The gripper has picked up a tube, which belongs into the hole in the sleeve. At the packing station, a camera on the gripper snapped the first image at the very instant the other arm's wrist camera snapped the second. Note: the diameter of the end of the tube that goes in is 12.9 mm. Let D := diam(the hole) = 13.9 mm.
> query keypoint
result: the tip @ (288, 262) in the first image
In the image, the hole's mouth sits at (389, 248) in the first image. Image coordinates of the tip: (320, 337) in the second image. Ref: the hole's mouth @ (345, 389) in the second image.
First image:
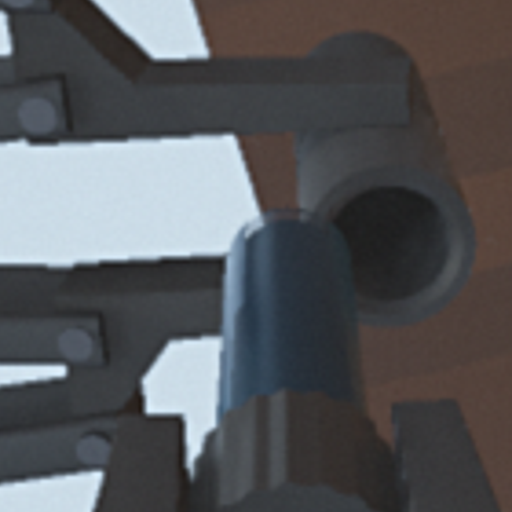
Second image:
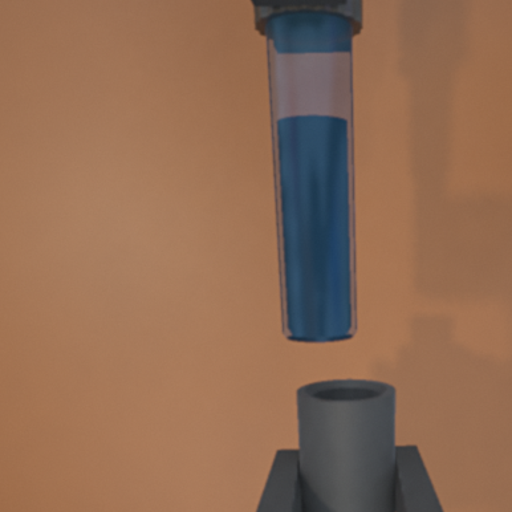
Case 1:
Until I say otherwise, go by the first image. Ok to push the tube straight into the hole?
No. Move the tube 11.0 mm to the right and 4.7 mm away from the viewer. Then slide it straight in.
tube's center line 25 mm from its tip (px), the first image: (291, 365)
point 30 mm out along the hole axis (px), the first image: (414, 362)
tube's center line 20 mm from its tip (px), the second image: (315, 214)
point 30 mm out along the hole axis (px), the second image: (342, 229)
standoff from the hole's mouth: 12.2 mm
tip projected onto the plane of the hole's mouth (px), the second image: (322, 405)
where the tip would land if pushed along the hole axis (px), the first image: (286, 222)

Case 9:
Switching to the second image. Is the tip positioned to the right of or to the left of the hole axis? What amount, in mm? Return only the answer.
4.5 mm left

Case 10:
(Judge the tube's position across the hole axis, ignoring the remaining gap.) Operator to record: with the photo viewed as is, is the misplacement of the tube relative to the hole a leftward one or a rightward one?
Leftward
